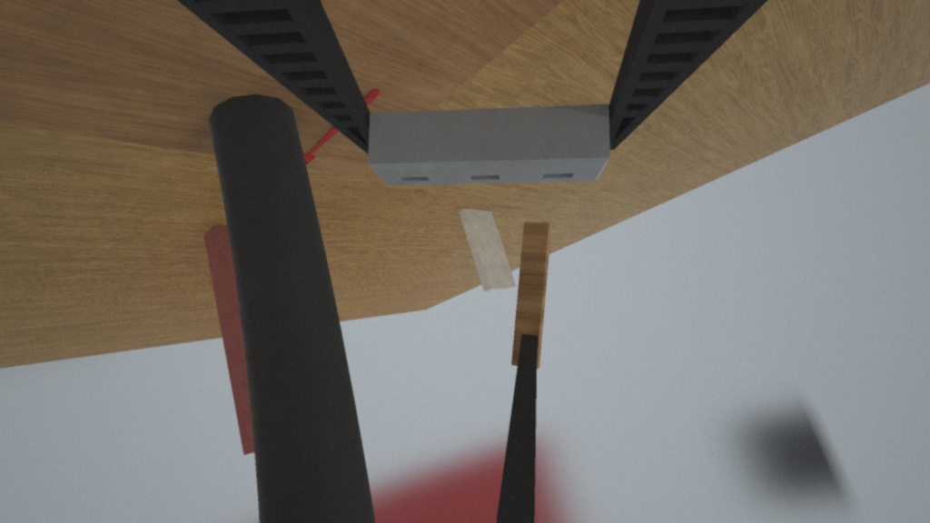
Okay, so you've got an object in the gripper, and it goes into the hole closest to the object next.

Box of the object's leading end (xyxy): [523, 222, 551, 224]
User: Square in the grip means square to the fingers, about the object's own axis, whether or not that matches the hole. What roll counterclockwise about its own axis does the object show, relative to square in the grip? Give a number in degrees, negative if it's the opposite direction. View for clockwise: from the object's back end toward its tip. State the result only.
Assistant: 19
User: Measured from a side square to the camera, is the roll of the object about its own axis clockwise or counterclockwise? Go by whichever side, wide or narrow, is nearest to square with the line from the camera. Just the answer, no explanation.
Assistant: Counterclockwise
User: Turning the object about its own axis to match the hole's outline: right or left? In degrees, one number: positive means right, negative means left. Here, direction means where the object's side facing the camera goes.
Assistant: 20
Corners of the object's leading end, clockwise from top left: (523, 222), (548, 222), (551, 224), (527, 223)
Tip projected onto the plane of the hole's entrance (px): (537, 176)
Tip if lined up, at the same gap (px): (558, 223)
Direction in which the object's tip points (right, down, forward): [0.10, -0.99, 0.08]
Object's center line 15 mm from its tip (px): (533, 276)
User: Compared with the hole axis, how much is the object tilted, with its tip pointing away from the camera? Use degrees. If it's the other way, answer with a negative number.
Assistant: -2
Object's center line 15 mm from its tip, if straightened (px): (538, 276)
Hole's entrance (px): (558, 176)
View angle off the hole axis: 72°
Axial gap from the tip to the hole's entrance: 0.0136 m
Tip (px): (537, 223)
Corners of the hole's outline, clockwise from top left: (543, 174), (573, 173), (571, 177), (542, 178)
